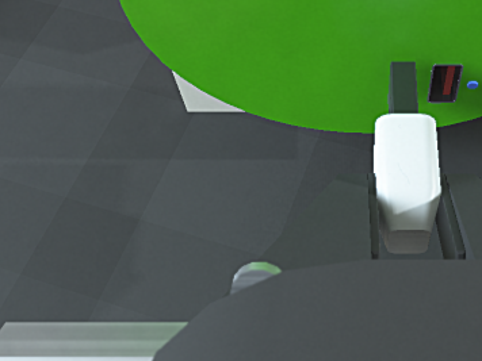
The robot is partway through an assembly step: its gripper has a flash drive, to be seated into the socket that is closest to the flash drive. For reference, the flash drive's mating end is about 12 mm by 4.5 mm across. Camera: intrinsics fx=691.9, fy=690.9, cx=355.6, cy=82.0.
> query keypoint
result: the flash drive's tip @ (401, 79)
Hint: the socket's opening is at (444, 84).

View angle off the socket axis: 56°
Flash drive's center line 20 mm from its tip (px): (405, 176)
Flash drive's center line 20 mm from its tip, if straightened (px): (405, 176)
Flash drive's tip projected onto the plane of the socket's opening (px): (400, 71)

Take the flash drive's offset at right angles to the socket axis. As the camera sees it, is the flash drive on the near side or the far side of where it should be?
the near side

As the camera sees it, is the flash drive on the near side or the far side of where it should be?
the near side

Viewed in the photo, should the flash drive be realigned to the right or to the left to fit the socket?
Right

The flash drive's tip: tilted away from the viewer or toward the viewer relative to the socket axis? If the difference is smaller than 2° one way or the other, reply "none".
none

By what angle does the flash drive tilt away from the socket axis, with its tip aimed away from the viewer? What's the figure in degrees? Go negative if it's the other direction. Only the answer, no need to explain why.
0
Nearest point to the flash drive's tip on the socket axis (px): (445, 91)
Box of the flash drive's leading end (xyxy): [387, 60, 415, 96]
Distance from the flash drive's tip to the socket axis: 9.6 mm
